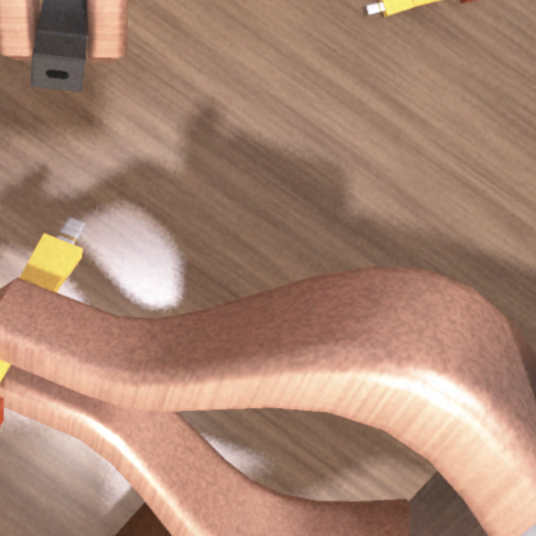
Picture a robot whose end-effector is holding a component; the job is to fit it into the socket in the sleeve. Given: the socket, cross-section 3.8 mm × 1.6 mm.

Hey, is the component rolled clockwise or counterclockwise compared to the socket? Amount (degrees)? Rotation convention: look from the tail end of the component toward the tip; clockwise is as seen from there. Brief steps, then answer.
Across its tip, its midline runs from x=68, y=218 to x=86, y=225
Matched to the socket, that would run from x=68, y=218 to x=86, y=225
So it's rolled about 0°
Answer: 0°
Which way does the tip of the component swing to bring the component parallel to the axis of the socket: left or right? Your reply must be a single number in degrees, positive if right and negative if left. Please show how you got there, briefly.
Tip at x=77, y=222
10 mm back along its center line: x=52, y=261
If it were straight, that would be at x=74, y=264
The difference has a component of 21.8 px left
At about 5.98 px/mm, that's 21.8 / 5.98 = 3.6 mm
Its tail end leans asin(3.6 / 10) = 21° that way, so its tip points right
Answer: -21
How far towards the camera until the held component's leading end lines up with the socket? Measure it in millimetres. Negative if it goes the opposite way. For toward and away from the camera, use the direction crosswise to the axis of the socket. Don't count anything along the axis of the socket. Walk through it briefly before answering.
Tip at x=77, y=222, socket at x=57, y=74
Gap along the axis ≈ 8.8 mm
Pushed straight in, it lands at x=79, y=189
Its miss has a component of 111.5 px away from the camera
Scale that way ≈ 4.51 px/mm
Offset = 111.5 / 4.51 = 24.7 mm
Answer: 24.7
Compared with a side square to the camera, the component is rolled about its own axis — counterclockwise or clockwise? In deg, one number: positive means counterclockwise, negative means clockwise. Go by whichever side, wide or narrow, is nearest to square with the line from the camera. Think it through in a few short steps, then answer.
Across its tip, its midline runs from x=68, y=218 to x=86, y=225
Square to the camera, that would run from x=68, y=217 to x=85, y=227
So it's rolled about 17° counterclockwise
Answer: 17
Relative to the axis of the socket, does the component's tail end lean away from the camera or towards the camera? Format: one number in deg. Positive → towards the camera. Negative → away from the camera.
-4
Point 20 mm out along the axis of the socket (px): x=46, y=150
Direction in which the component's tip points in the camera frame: [0.37, -0.62, 0.69]
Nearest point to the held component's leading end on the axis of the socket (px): x=53, y=105
